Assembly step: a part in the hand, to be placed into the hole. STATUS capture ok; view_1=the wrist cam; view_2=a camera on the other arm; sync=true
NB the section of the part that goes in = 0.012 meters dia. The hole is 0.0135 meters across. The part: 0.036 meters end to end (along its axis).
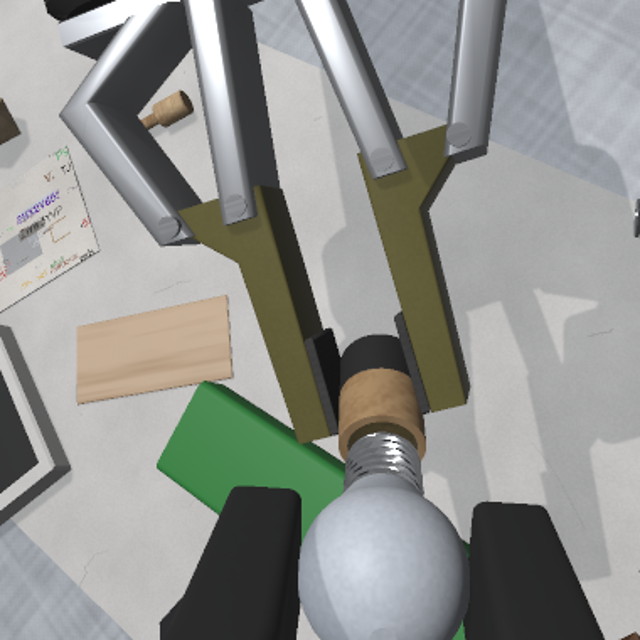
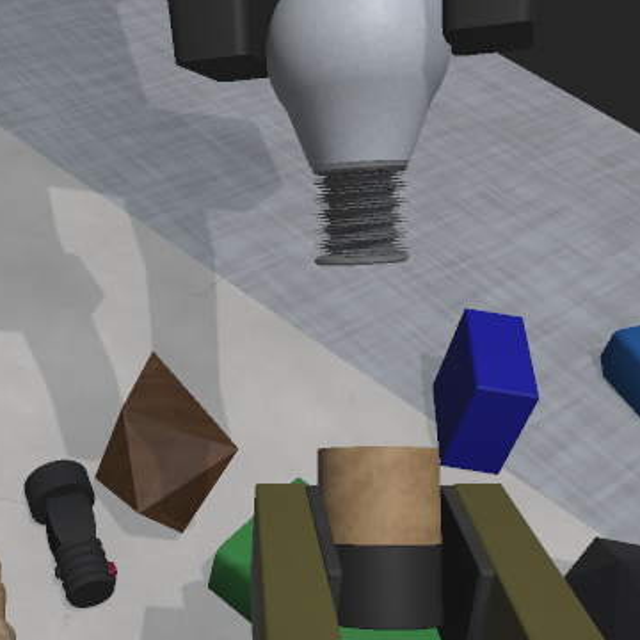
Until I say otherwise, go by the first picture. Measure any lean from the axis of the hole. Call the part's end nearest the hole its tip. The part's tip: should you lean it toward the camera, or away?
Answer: toward
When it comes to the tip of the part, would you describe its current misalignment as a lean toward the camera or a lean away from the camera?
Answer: Away
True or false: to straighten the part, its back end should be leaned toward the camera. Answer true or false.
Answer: false
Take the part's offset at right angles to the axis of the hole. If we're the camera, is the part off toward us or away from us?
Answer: toward us
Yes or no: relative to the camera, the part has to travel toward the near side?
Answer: No
